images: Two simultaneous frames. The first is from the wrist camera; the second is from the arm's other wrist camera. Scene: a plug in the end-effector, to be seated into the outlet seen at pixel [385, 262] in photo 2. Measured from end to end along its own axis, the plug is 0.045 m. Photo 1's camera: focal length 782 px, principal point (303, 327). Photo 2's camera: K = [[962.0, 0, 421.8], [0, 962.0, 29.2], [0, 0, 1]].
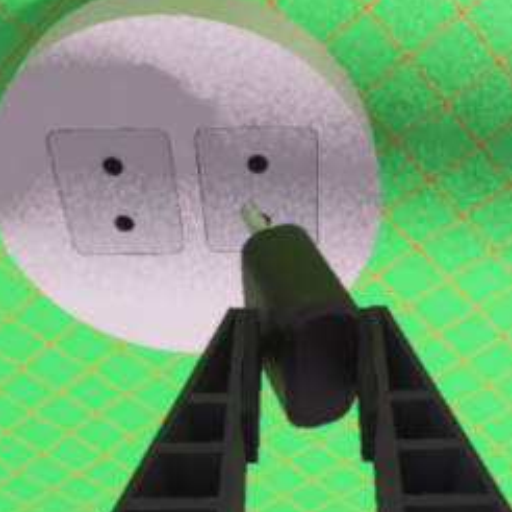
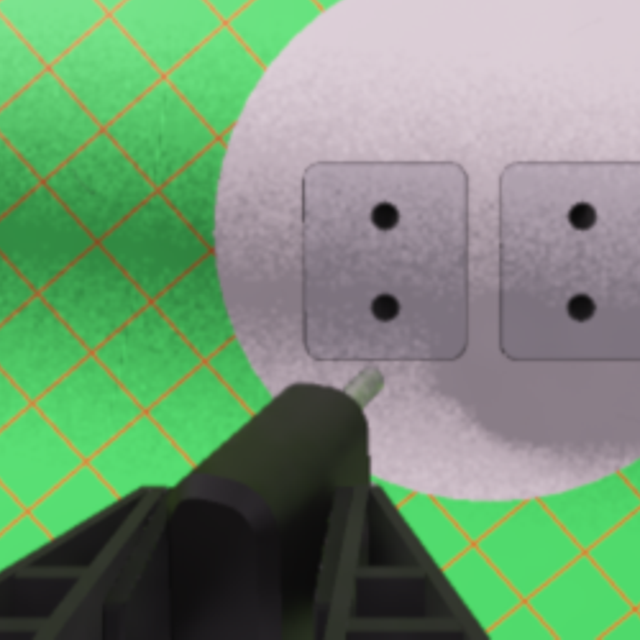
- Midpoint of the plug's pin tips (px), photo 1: (250, 244)
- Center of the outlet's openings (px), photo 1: (259, 193)
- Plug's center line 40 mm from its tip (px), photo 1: (315, 356)
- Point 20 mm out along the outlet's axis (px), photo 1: (256, 235)
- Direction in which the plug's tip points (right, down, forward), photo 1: [-0.36, -0.61, 0.70]
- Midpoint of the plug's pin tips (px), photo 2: (373, 435)
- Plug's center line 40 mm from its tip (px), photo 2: (239, 593)
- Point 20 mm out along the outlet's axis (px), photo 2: (381, 296)
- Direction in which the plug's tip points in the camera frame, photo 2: [0.36, -0.08, 0.93]
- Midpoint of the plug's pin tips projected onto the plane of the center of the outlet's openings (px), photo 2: (384, 330)
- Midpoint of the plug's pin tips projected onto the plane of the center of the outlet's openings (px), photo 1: (257, 148)
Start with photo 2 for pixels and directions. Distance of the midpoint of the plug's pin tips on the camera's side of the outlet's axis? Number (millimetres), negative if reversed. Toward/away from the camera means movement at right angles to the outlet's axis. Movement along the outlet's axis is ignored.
-14.2
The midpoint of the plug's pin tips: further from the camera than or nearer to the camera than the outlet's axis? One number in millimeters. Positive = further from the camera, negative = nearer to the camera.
14.2
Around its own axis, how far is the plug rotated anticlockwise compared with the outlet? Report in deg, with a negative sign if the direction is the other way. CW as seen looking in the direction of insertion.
0.0
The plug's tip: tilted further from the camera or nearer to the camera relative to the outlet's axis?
Nearer
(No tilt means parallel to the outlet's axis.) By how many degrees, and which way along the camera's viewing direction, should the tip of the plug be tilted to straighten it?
3.2° away from the camera
